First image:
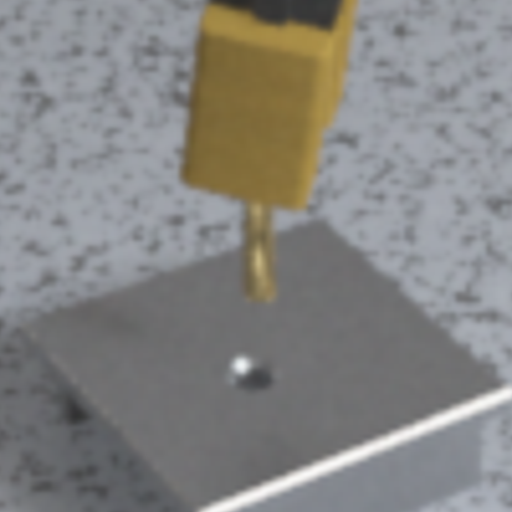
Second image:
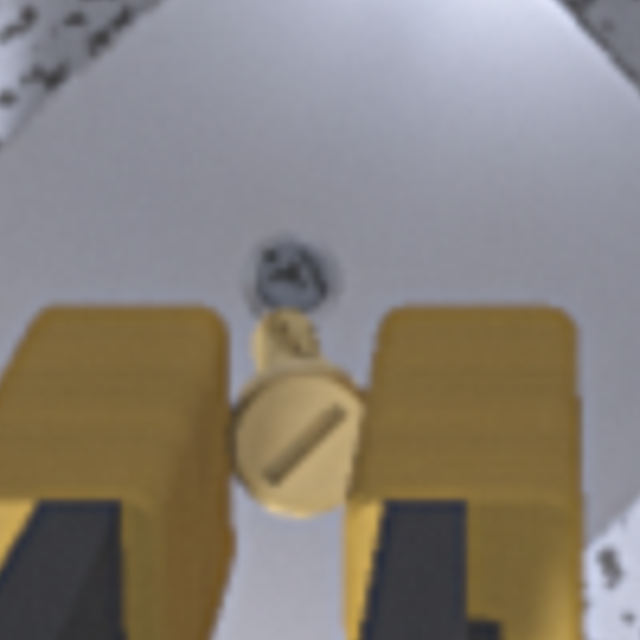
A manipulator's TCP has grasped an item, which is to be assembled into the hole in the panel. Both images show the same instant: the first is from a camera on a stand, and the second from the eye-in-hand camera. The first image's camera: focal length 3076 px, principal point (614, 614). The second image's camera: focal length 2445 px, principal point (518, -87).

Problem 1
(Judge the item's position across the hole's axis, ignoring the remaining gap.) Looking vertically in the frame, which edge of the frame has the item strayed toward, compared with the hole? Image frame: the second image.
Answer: The bottom edge
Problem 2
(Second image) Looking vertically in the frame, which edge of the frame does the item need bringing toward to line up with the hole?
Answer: The top edge
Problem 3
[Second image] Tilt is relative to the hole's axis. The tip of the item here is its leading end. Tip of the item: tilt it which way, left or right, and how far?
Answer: 8° to the right
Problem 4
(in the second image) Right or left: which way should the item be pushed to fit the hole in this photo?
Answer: It should be pushed to the left.
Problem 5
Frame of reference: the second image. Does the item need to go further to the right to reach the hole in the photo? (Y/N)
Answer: N
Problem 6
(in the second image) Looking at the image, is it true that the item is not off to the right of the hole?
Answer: No
